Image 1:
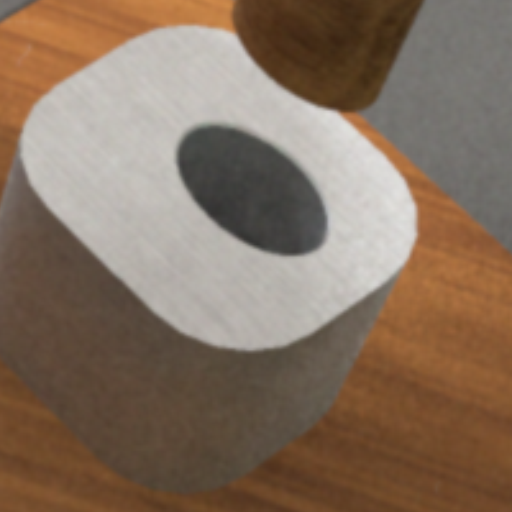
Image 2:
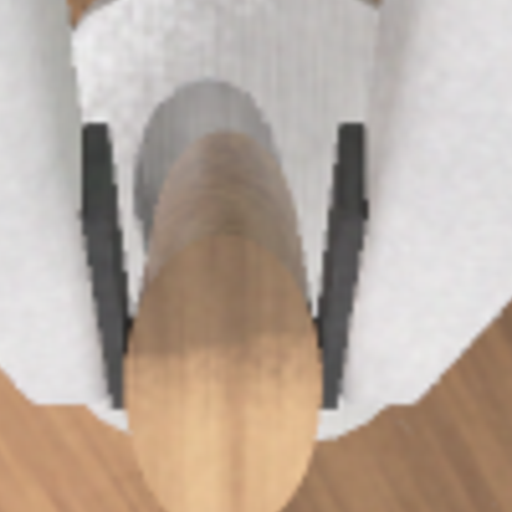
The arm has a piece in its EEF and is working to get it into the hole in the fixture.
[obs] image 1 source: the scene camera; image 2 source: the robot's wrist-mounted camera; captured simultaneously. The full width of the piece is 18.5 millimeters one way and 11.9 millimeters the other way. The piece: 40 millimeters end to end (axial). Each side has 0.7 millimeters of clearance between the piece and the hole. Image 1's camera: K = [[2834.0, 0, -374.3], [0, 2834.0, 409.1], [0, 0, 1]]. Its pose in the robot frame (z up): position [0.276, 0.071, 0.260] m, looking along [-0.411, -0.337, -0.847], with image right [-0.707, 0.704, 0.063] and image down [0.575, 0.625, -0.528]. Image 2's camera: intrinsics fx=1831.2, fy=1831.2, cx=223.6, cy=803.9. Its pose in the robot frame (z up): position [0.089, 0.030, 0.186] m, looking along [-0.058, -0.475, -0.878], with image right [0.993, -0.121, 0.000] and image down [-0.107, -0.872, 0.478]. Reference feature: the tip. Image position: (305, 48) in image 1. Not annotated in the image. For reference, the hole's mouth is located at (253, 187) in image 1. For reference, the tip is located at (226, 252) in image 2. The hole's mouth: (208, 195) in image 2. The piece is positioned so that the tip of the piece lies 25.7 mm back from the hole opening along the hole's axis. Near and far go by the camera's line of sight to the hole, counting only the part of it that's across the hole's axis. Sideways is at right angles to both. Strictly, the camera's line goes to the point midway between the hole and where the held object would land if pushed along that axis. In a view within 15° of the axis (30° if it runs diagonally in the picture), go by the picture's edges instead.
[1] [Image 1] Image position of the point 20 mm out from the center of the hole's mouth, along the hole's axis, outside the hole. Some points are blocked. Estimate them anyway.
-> (300, 74)
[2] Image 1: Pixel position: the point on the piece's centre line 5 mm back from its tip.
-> (319, 17)
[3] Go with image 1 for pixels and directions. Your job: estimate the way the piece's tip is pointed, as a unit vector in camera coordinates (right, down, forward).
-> [-0.07, 0.53, 0.85]
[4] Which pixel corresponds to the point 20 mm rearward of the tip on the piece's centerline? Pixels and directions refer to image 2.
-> (225, 312)
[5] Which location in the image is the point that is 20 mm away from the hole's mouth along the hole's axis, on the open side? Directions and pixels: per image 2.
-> (206, 241)
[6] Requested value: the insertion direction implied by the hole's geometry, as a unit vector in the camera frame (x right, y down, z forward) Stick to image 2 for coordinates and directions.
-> [0.00, -0.48, 0.88]
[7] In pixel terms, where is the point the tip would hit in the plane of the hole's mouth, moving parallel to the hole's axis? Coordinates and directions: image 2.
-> (225, 193)
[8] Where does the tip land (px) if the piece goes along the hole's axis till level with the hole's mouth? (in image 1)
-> (244, 196)
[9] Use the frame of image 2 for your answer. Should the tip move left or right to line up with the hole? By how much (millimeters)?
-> Left, 1.6 mm
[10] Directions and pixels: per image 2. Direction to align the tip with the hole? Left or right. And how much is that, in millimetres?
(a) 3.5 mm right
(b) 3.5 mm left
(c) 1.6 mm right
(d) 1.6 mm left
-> d
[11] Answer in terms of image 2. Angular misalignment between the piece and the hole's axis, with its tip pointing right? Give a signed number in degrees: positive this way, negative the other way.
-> 0.3
